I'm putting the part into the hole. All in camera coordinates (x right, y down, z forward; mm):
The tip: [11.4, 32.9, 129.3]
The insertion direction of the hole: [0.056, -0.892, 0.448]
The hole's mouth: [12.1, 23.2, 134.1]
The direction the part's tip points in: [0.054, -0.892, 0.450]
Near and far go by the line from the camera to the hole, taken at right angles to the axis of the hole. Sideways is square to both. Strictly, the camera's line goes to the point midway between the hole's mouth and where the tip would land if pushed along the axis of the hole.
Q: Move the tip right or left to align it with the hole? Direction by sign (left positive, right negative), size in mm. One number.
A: 0

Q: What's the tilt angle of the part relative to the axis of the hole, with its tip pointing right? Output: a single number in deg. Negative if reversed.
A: -0.1

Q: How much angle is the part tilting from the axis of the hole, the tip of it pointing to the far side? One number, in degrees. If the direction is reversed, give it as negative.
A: 0.1
